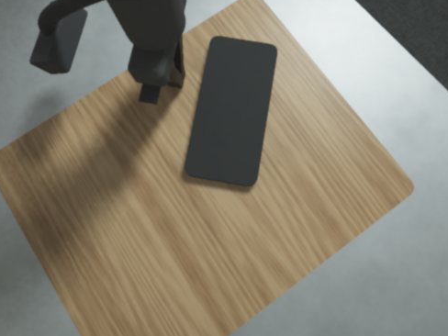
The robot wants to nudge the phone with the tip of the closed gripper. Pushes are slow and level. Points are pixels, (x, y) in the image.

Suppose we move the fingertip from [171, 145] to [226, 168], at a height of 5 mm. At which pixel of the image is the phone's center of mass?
[232, 108]

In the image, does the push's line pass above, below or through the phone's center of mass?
Below it

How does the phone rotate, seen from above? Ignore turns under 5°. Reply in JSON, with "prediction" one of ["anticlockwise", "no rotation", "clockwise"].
{"prediction": "anticlockwise"}
